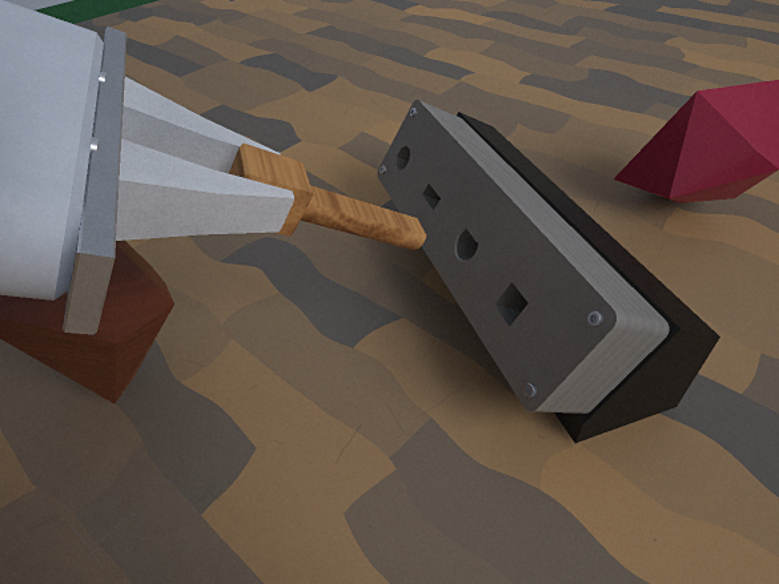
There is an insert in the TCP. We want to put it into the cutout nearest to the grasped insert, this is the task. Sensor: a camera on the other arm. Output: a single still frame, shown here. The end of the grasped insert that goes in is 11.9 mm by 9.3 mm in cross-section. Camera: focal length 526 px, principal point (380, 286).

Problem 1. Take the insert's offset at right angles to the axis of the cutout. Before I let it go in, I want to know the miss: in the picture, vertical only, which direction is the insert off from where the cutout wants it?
Down
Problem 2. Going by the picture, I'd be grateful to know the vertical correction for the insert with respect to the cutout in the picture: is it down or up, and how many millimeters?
Up, 0.9 mm
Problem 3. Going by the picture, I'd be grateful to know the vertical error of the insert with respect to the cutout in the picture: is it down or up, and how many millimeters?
Down, 0.9 mm
